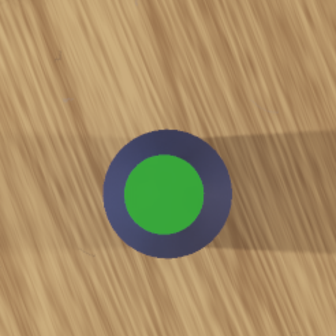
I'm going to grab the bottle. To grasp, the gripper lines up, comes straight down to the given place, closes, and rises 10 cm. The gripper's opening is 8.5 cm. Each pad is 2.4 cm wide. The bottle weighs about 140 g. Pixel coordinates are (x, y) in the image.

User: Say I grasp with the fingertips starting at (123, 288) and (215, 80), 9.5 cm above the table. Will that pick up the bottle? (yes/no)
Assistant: yes
